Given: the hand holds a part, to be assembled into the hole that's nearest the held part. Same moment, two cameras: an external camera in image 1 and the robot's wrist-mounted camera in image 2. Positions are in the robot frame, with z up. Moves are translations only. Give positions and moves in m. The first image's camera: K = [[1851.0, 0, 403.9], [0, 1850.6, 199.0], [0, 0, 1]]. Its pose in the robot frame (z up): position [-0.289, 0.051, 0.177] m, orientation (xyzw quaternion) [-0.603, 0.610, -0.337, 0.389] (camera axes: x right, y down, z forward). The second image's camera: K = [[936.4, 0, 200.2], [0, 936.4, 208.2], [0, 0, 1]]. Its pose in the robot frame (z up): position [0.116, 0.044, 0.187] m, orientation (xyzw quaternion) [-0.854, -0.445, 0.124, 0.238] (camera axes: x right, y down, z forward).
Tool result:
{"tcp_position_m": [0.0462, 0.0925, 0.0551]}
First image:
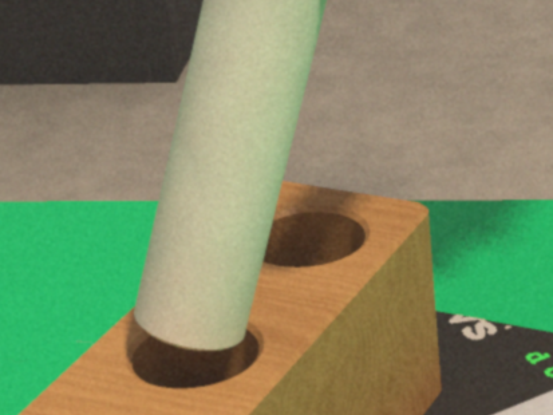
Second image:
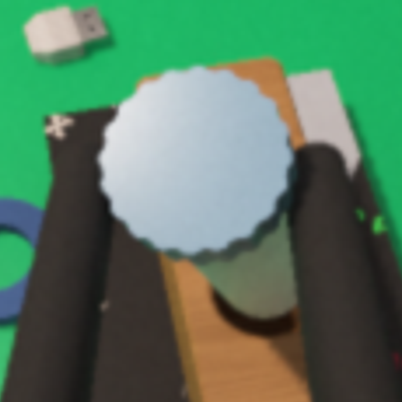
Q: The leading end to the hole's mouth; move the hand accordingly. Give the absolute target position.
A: [0.0473, 0.0921, 0.0488]
